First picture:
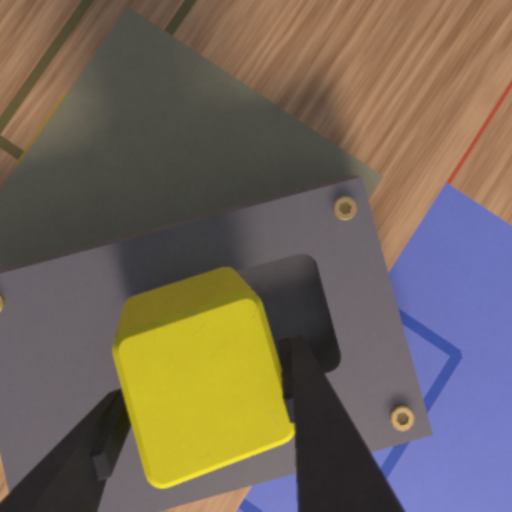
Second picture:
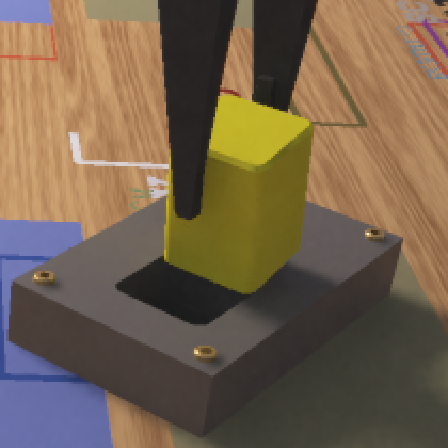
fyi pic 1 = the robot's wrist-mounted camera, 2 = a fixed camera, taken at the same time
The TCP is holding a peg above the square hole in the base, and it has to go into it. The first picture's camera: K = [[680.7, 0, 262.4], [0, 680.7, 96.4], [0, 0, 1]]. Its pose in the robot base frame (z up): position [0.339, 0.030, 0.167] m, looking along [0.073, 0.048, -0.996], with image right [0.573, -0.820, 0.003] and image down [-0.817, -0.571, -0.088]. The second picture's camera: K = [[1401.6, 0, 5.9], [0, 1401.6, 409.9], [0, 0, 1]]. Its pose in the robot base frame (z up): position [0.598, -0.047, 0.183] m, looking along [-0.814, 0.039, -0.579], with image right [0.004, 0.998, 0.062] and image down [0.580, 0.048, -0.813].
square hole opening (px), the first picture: (271, 324)
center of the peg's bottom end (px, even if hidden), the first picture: (194, 339)
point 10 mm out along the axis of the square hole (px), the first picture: (272, 336)
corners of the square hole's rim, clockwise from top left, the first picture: (198, 281), (313, 250), (344, 368), (228, 400)
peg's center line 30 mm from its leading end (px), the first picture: (203, 379)
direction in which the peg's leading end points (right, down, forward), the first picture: [-0.15, 0.12, 0.98]
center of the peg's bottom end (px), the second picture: (231, 255)
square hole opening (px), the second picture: (185, 287)
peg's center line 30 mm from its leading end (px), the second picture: (240, 148)
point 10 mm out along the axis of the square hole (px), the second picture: (191, 250)
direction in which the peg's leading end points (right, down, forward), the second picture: [0.04, 0.74, 0.67]
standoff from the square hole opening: 3.1 mm
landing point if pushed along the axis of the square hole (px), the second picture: (229, 266)
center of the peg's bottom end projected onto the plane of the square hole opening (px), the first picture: (195, 335)
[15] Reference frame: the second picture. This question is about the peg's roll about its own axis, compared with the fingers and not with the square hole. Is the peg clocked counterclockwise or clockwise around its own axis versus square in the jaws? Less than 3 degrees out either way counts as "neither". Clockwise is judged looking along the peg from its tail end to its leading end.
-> neither
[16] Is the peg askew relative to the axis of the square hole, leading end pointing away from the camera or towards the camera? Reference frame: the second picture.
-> away
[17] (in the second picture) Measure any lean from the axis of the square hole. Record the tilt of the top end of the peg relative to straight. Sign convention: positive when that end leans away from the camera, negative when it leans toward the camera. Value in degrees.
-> -8°
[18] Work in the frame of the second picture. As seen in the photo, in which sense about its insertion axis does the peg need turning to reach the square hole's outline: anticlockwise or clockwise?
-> clockwise
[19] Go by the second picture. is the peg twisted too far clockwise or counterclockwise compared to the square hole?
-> counterclockwise
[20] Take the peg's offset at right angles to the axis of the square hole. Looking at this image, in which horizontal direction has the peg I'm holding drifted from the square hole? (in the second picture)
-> To the right.
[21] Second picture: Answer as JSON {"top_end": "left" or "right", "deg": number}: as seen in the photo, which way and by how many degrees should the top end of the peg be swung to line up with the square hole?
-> {"top_end": "right", "deg": 4}
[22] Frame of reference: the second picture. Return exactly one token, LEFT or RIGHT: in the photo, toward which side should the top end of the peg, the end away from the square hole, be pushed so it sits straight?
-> RIGHT
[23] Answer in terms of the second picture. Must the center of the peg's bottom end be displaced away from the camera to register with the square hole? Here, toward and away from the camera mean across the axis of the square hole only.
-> no
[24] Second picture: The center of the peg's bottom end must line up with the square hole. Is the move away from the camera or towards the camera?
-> towards
